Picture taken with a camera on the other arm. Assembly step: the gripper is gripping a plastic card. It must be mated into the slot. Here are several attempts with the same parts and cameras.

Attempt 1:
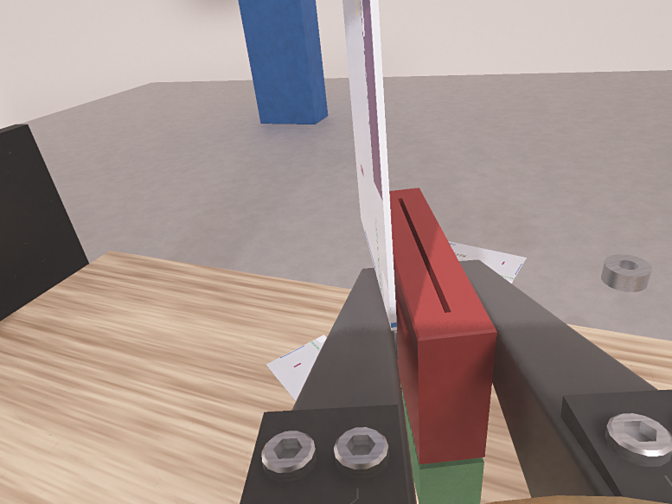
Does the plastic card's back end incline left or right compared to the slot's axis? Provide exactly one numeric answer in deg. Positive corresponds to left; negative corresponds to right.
+1

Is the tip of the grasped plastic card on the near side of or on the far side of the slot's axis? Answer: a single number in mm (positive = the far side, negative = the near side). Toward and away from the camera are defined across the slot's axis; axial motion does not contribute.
-16.2

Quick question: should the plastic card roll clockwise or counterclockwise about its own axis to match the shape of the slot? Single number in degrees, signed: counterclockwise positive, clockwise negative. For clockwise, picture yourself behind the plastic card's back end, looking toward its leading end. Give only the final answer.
0

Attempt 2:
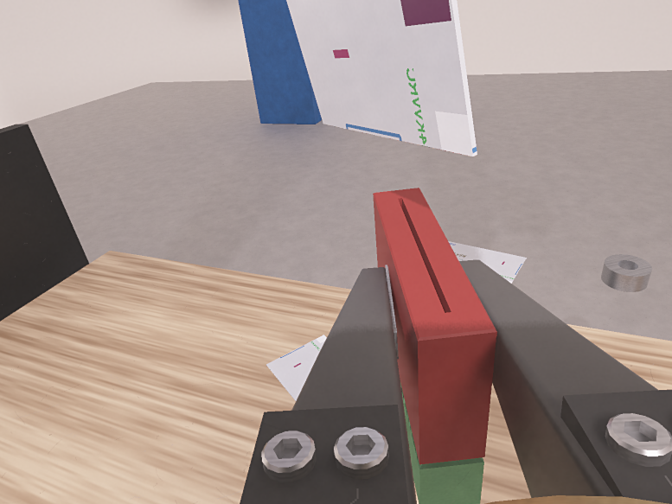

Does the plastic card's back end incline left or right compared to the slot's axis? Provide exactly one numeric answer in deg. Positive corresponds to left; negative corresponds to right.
+10

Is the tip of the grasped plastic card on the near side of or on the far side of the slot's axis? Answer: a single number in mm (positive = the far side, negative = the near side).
-1.3

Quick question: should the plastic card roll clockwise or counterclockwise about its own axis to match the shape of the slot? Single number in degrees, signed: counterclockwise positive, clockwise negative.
-26

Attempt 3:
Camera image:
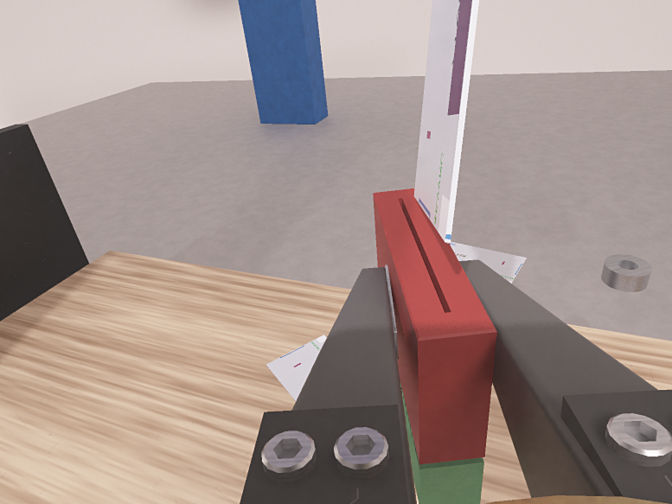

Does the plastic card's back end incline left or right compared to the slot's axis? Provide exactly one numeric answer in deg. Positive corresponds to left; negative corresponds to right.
-6

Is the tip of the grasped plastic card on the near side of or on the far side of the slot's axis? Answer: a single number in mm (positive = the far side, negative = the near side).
-3.3

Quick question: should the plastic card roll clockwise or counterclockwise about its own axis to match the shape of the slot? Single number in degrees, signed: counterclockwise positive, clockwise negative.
+6

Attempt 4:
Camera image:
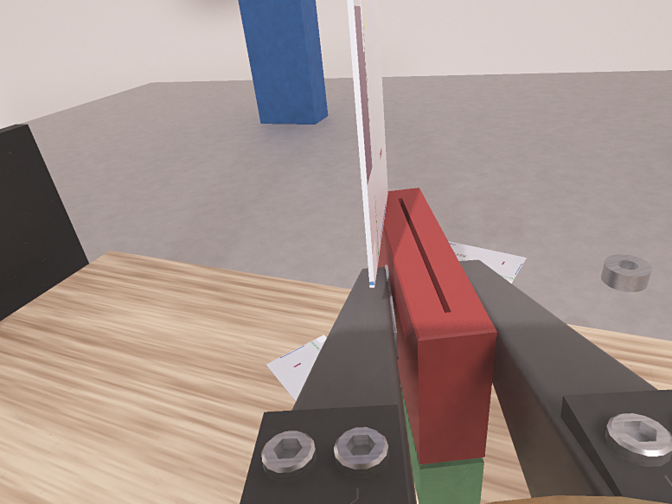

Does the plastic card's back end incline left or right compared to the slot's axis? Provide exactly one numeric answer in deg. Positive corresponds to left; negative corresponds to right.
0

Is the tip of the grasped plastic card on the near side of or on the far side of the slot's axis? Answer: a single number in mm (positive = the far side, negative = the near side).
+3.0

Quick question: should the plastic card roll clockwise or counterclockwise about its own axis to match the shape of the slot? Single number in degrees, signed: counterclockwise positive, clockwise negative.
+11

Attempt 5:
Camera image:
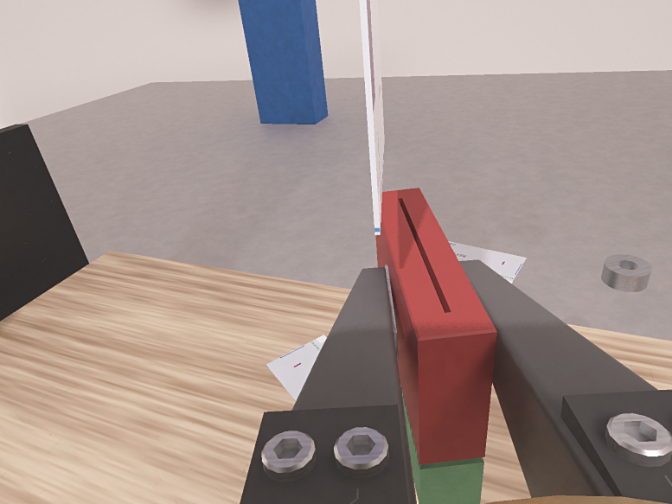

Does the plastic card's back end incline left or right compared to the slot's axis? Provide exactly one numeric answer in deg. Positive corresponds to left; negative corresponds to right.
0

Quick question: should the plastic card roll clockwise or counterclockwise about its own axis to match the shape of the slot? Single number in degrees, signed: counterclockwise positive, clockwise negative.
+9

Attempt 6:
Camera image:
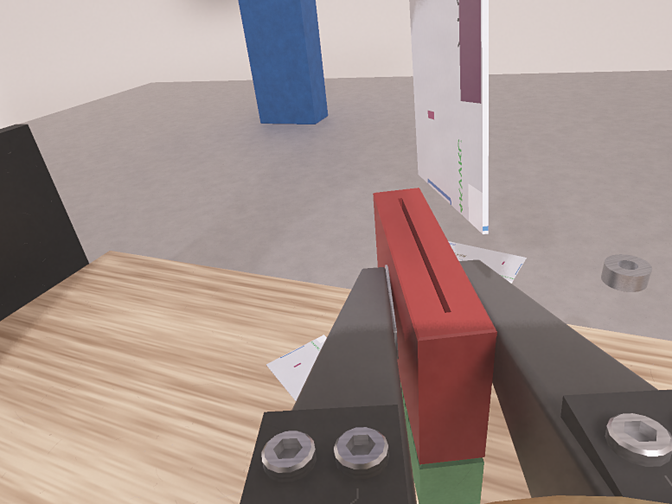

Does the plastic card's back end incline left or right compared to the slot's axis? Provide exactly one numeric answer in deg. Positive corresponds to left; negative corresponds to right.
+3

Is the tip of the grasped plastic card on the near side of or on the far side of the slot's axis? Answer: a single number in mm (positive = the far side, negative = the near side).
-2.5

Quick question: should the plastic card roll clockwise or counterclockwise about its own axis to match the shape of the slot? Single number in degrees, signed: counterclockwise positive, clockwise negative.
0
